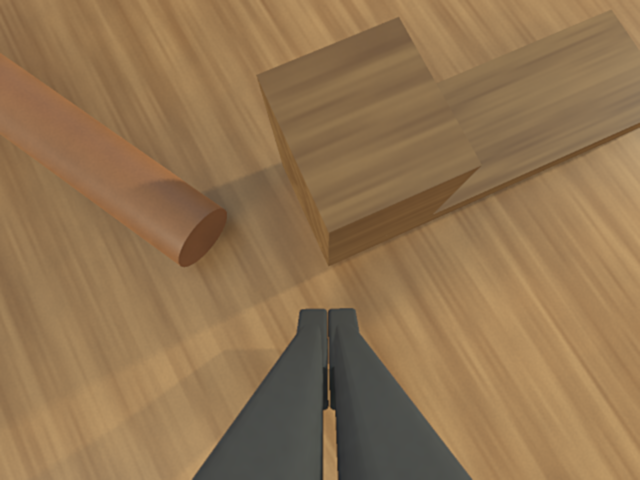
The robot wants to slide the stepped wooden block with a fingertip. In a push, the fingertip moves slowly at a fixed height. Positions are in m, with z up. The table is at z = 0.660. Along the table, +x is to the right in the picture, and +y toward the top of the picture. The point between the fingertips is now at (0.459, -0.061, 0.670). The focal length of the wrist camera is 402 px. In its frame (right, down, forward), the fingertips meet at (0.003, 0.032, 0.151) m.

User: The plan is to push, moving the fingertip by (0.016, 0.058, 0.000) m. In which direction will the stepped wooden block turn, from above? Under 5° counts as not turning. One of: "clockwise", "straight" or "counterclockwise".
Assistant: clockwise

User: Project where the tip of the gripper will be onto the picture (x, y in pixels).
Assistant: (366, 179)

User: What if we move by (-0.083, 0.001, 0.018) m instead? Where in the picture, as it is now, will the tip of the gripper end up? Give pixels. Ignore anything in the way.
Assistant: (78, 325)
